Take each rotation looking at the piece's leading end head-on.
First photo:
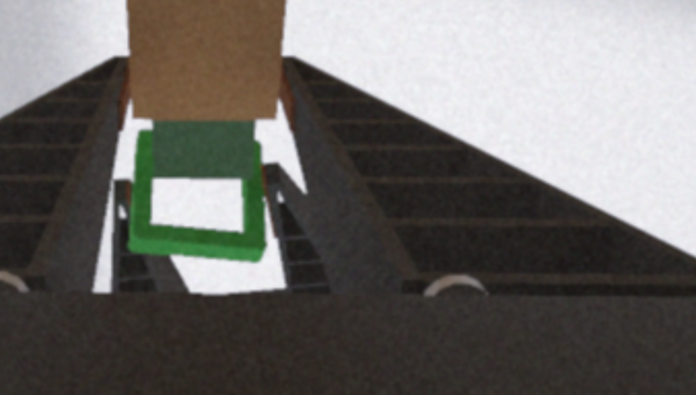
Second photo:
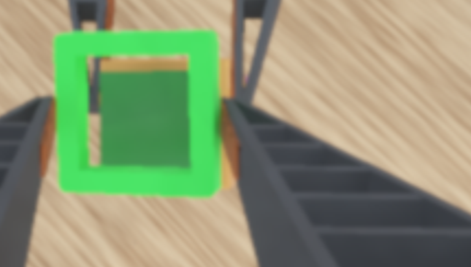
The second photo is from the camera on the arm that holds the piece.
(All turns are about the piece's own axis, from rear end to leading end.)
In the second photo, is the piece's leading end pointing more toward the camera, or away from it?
Away
